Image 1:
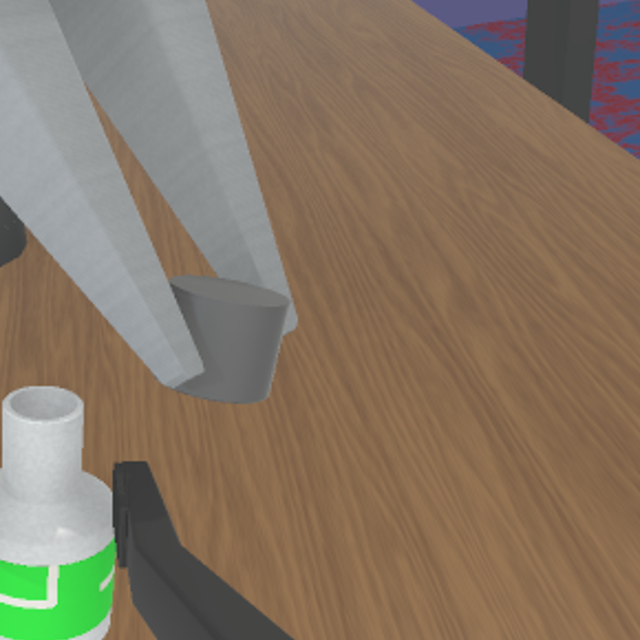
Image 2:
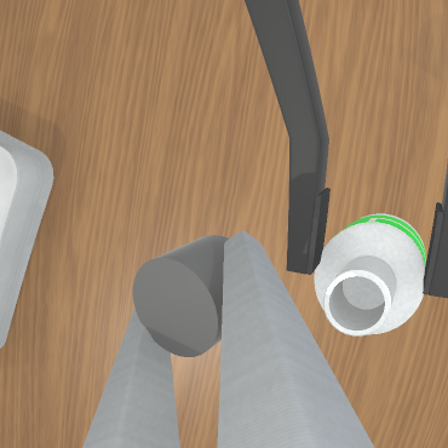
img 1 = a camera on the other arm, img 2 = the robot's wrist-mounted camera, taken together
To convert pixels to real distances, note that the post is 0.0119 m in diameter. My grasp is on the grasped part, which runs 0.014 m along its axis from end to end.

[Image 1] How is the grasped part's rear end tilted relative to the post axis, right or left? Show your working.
Leading end at [209, 384]
10 mm back along its center line: [223, 317]
If it were straight, that would be at [216, 320]
The difference has a component of 7.8 px right
At about 7.21 px/mm, that's 7.8 / 7.21 = 1.1 mm
Its rear end leans asin(1.1 / 10) = 6° that way, so its leading end points left
So: right
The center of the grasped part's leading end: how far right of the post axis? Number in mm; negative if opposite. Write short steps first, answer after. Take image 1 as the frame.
Leading end at [209, 384], post at [43, 403]
Gap along the axis ≈ 3.8 mm
Pushed straight on, it lands at [207, 407]
Its miss has a component of 163.9 px right
Scale that way ≈ 6.91 px/mm
Offset = 163.9 / 6.91 = 23.7 mm
So: +23.7
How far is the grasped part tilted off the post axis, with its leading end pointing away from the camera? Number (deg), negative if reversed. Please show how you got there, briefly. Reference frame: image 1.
If it were straight, the grasped part would be seen about 64° from end-on
It's seen about 75° from end-on
Its rear end leans 75 - 64 = 11° farther from the camera, so its leading end points closer to the camera
So: -11
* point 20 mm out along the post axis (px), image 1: [47, 273]
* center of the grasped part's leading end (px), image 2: [221, 280]
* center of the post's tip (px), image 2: [356, 303]
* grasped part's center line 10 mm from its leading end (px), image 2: [187, 300]
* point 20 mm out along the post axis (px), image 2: [332, 345]
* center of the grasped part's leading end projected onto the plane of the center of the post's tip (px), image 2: [230, 275]
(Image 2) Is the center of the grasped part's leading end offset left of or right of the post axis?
left
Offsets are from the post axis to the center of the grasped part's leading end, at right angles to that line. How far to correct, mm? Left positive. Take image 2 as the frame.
-23.6 mm
